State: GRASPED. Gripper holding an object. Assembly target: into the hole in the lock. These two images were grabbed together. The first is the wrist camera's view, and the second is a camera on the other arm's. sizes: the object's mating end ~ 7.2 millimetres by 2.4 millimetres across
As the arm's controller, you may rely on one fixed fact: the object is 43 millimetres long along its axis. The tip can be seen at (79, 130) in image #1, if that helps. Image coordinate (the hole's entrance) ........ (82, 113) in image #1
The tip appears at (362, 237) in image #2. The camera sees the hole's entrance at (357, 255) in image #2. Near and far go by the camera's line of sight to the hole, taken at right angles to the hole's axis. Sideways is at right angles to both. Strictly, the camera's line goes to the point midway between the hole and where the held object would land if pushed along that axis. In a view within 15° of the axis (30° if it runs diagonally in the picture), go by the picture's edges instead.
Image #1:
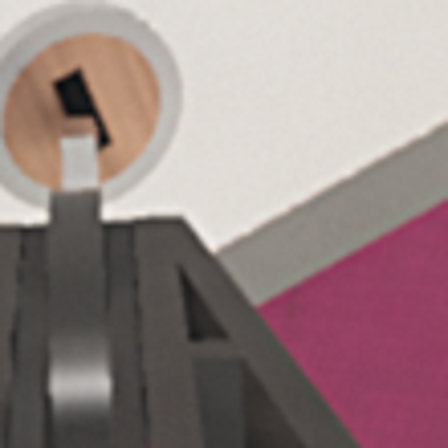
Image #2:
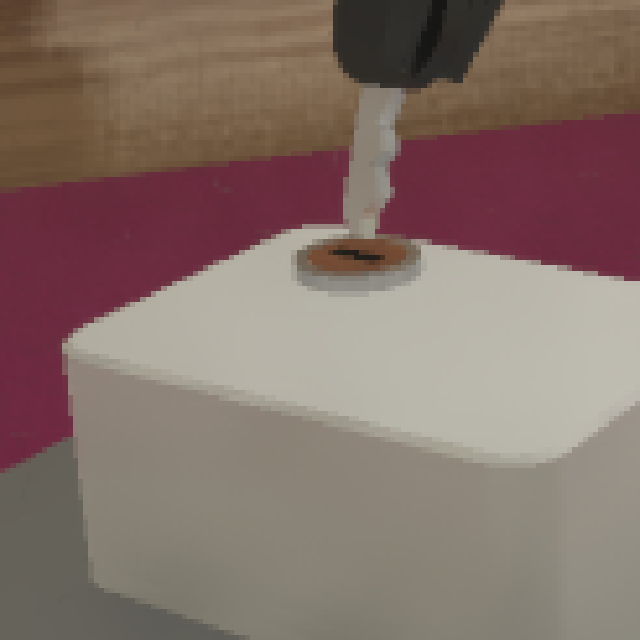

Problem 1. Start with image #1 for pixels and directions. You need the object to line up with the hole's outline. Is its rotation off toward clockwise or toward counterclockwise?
It's off toward clockwise.
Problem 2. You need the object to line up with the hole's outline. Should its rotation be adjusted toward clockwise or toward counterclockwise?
It should be adjusted toward counterclockwise.
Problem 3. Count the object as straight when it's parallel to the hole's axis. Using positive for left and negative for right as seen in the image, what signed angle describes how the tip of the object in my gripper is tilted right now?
-20°
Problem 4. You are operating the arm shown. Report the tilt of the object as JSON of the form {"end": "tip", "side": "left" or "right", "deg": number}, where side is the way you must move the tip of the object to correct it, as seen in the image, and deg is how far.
{"end": "tip", "side": "left", "deg": 20}
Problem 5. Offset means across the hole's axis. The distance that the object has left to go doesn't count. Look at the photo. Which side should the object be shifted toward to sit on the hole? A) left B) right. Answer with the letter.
B
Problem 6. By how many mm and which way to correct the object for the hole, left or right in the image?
1.1 mm right
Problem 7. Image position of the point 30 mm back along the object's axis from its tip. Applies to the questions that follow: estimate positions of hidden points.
(85, 376)
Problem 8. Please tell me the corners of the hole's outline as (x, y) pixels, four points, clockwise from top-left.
(49, 82), (80, 65), (113, 143), (83, 159)
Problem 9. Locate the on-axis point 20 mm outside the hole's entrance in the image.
(183, 221)
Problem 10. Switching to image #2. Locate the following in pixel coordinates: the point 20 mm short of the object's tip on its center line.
(386, 85)
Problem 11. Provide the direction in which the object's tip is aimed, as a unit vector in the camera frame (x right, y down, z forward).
[-0.16, 0.98, 0.10]
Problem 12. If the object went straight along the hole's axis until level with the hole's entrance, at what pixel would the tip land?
(362, 253)
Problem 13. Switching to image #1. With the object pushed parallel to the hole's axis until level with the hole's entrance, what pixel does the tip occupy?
(69, 119)
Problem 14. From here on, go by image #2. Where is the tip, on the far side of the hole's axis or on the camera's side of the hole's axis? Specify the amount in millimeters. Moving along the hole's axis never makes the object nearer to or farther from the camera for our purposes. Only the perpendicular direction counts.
Far side, 0.9 mm
